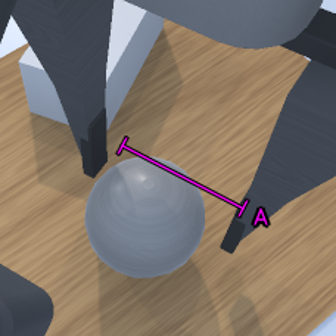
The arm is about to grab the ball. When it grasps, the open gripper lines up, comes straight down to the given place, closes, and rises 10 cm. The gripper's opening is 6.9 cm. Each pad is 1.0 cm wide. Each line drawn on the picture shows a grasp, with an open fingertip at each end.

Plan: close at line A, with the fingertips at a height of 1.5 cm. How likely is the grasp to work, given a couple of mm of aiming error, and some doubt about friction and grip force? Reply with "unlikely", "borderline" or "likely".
unlikely
